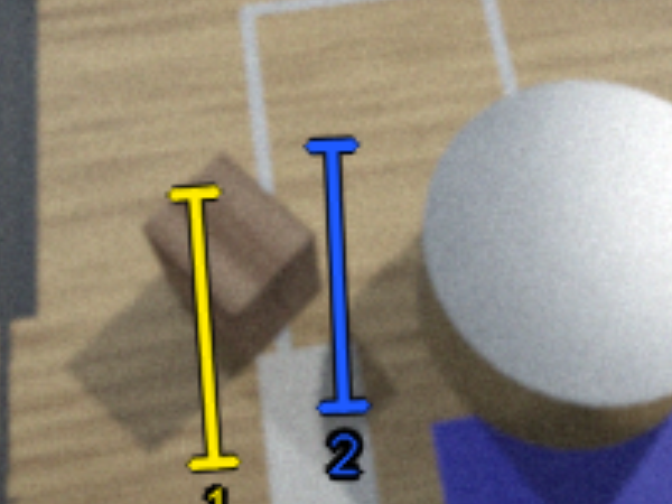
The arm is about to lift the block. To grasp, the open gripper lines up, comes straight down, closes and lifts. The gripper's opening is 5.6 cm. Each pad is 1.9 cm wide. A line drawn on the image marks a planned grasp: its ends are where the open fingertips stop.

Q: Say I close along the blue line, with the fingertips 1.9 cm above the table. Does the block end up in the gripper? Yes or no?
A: No
